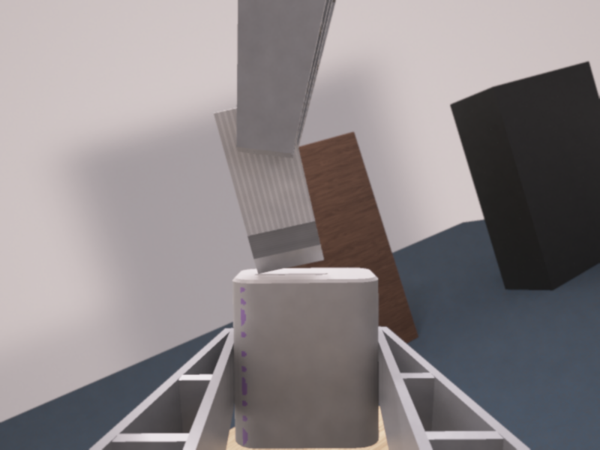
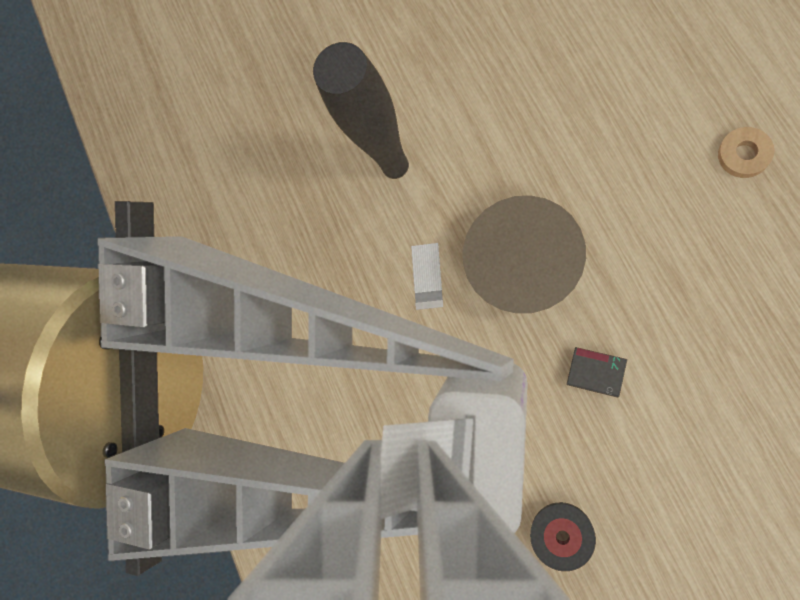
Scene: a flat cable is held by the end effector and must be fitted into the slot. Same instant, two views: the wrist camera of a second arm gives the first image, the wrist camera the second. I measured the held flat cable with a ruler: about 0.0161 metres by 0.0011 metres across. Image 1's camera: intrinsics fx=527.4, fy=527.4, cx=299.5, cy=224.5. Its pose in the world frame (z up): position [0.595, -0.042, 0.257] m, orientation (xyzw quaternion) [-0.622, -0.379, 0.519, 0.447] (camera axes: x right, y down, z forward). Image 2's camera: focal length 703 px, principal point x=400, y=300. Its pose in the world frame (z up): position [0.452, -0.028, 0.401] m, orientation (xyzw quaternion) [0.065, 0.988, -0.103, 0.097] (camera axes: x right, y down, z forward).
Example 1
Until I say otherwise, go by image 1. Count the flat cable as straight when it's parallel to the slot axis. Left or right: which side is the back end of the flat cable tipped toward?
Left
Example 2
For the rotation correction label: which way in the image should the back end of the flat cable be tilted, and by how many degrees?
Right, 12°
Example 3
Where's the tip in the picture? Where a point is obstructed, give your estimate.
x=290, y=266
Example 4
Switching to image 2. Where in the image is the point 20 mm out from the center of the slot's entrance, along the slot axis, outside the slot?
x=459, y=485
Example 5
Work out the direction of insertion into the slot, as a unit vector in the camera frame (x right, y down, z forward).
[0.19, -0.11, 0.97]
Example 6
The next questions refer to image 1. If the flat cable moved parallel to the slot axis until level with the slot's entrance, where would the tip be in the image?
x=290, y=274
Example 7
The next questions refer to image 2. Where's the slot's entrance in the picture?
x=469, y=452
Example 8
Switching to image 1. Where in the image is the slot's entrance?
x=291, y=274
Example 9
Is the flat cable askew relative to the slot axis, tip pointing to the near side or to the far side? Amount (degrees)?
18° to the far side
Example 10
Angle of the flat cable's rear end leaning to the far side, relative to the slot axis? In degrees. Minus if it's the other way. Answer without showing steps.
-18
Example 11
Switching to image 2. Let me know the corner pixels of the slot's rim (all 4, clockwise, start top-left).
x=465, y=415, x=474, y=416, x=472, y=489, x=463, y=488
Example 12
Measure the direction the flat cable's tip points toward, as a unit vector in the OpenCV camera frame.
[0.47, 0.11, 0.87]
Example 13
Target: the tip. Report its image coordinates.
x=468, y=454
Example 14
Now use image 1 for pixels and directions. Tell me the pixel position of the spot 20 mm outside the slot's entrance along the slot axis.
x=290, y=190
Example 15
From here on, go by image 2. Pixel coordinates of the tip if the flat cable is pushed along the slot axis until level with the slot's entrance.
x=468, y=452
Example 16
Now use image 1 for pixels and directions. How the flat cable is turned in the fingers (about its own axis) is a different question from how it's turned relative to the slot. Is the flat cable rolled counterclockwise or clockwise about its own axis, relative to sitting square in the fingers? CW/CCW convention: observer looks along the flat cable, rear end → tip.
Clockwise
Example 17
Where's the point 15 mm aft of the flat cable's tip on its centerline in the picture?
x=276, y=207
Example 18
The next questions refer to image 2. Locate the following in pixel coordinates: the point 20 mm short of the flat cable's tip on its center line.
x=428, y=462
